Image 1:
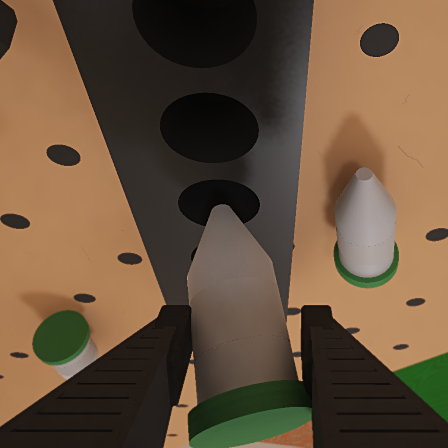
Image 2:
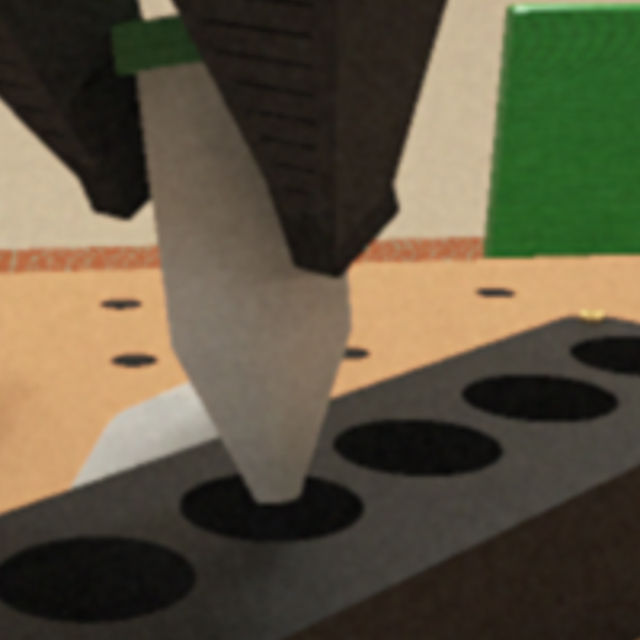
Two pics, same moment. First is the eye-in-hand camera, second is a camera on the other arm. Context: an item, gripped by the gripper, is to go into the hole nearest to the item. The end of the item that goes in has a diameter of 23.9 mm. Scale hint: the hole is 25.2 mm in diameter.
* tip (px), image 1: (221, 210)
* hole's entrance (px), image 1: (219, 205)
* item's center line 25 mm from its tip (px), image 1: (232, 283)
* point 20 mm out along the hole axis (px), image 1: (215, 263)
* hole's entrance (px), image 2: (271, 505)
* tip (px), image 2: (277, 496)
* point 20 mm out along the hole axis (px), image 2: (275, 360)
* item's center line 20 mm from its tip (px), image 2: (262, 348)
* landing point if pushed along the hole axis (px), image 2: (277, 501)
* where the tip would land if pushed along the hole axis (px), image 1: (221, 208)
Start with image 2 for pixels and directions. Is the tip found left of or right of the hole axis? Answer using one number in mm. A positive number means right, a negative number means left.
0.8
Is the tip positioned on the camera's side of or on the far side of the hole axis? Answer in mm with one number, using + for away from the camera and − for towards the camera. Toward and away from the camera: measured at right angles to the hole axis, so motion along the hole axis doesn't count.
1.5
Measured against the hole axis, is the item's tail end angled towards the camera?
no
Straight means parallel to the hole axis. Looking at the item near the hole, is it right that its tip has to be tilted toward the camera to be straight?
No
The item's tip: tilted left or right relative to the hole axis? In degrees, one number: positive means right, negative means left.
7.1
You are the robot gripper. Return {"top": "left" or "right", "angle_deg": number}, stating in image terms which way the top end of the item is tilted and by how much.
{"top": "left", "angle_deg": 7.1}
